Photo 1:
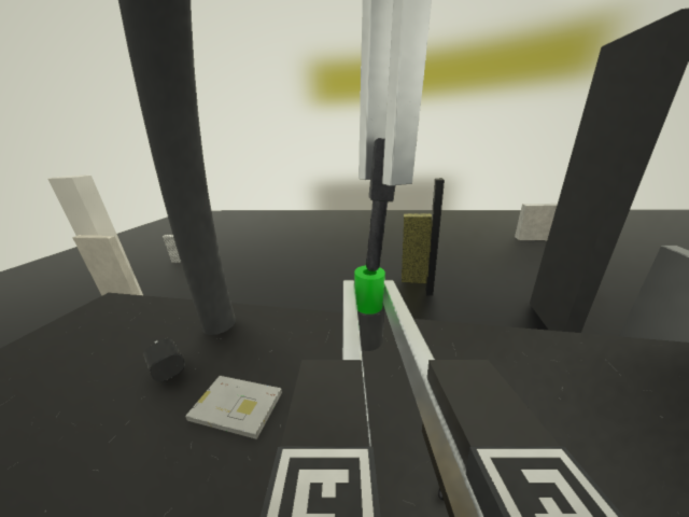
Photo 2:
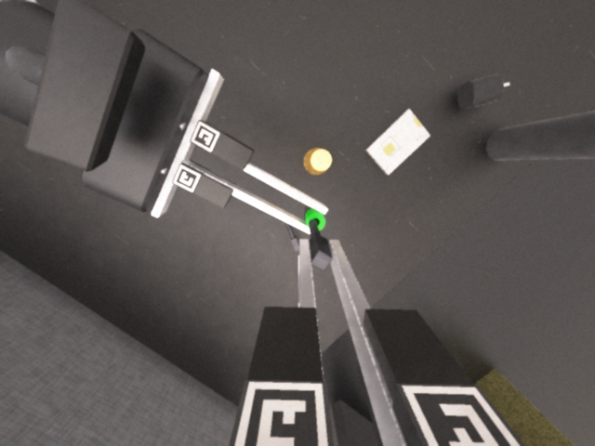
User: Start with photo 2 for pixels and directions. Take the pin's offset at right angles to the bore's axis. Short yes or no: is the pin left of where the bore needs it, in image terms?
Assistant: Yes
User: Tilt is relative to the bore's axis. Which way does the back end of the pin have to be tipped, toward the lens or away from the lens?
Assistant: Toward the lens
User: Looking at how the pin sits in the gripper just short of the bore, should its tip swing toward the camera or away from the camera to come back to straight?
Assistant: Its tip should swing 7° away from the camera.
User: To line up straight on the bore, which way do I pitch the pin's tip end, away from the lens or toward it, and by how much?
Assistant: Away from the lens, 7°
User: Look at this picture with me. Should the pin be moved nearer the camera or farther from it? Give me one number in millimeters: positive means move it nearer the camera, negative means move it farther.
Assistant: -1.7 mm
